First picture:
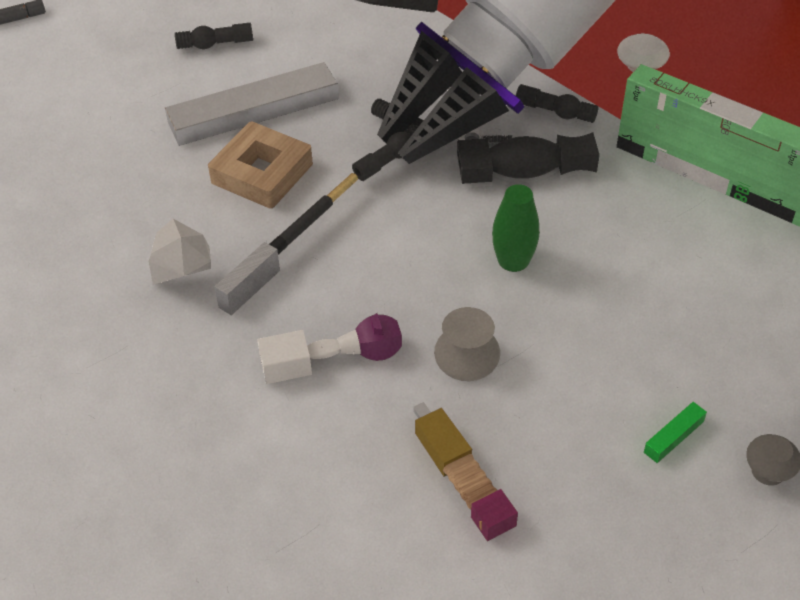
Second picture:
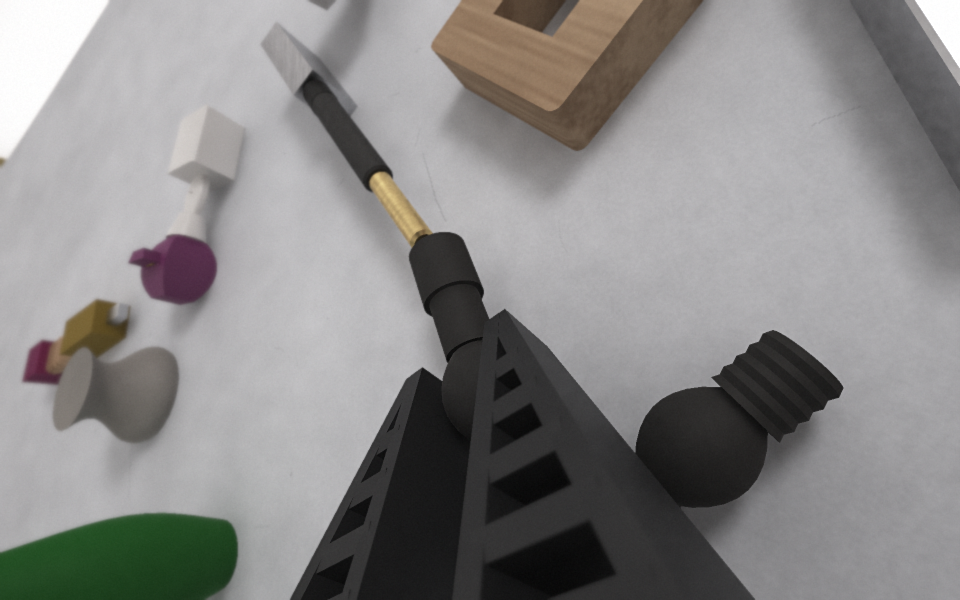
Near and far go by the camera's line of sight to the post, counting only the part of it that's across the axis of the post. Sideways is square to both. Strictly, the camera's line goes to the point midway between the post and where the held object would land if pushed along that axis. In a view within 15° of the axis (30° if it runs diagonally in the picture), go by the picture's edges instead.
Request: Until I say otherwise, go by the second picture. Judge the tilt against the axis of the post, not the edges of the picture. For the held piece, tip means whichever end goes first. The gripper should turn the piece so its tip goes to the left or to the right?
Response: So the tip goes to the left.

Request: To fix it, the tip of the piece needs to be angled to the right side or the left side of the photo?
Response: It needs to be angled to the left side.

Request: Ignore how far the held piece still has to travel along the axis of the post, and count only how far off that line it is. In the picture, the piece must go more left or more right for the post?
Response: More left

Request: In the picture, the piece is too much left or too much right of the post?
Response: Too much right
